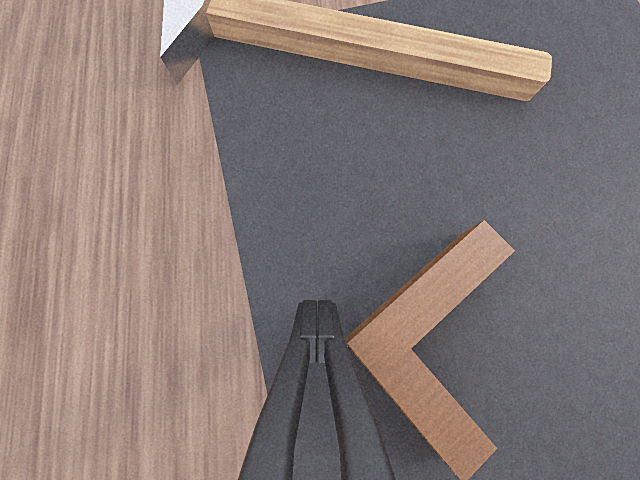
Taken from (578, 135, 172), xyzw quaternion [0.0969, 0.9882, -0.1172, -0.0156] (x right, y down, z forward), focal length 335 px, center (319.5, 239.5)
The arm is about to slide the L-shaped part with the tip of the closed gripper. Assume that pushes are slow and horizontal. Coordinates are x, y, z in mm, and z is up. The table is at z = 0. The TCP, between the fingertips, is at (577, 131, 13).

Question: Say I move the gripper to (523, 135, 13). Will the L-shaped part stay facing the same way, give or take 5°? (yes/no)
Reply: no

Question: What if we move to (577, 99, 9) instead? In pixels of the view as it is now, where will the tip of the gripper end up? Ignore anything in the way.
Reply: (304, 246)
